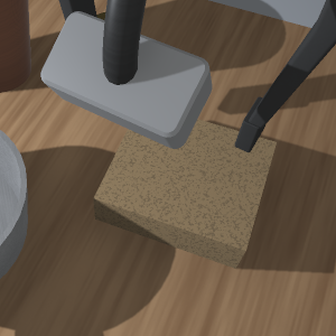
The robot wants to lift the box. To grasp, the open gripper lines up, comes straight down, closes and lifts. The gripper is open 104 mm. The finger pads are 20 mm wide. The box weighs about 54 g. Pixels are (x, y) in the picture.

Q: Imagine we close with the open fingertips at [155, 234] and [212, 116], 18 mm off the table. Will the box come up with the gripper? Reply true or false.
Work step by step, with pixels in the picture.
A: Way in: clear.
The fingers overlap it by 8 mm from their tips.
Width at the pads: 86 mm
Once gripped, the pads press on it head-on.
Weight: about 54 g
Center of mass: [185, 180], 1 mm horizontally from the middle of where it's gripped
The pads can hold that.
Answer: true
